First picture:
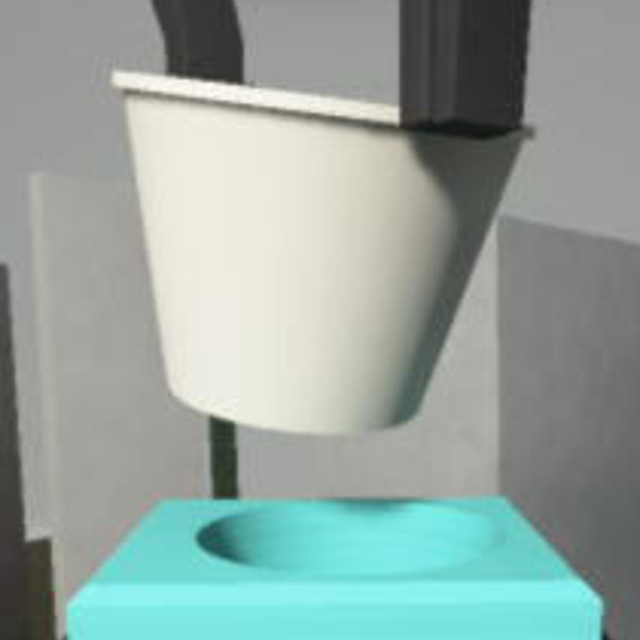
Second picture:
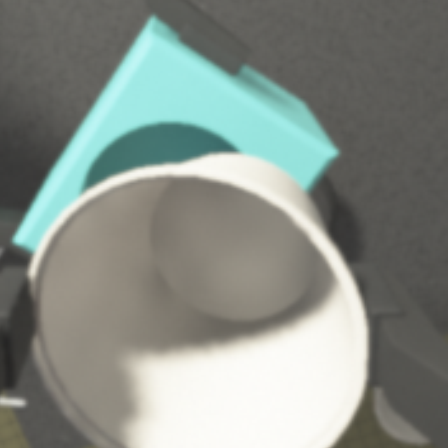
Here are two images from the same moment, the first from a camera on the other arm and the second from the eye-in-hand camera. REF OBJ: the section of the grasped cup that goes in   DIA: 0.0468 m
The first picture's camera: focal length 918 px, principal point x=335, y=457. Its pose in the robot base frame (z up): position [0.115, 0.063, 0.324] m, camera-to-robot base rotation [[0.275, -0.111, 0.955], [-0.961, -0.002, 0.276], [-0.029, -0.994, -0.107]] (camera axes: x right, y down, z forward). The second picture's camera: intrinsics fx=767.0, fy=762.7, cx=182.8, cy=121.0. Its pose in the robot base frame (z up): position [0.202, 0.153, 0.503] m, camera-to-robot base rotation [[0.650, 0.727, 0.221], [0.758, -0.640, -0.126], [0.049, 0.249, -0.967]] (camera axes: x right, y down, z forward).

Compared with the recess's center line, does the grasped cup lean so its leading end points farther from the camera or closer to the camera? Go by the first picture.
farther
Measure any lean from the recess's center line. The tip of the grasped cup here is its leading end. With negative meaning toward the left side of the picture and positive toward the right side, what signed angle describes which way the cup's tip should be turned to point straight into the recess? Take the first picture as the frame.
+7°
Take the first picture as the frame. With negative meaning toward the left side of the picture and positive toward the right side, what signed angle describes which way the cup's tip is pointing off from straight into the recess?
-7°
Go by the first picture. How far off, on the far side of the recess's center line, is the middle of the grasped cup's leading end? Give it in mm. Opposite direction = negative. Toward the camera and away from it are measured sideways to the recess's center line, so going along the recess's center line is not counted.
13.8
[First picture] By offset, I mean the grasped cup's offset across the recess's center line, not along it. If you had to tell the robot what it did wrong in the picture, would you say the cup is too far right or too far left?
I'd say it's too far left.
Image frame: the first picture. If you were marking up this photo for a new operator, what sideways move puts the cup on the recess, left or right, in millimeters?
Right, 9.6 mm
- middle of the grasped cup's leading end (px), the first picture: x=294, y=390
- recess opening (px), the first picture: x=349, y=531
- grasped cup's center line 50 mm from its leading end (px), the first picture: x=326, y=105
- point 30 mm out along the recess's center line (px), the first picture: x=348, y=360
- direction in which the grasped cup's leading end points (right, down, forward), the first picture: [-0.12, 0.93, 0.35]
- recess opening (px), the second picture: x=170, y=210
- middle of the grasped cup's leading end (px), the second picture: x=233, y=240
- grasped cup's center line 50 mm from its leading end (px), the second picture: x=188, y=334
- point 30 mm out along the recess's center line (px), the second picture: x=168, y=252
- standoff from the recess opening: 23.8 mm
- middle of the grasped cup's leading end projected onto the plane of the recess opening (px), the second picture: x=228, y=208
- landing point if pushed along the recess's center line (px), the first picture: x=296, y=515
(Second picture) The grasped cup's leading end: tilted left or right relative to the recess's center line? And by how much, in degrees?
right, 14°
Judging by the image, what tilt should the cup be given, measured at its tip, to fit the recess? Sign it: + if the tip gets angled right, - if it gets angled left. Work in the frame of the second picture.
-14°
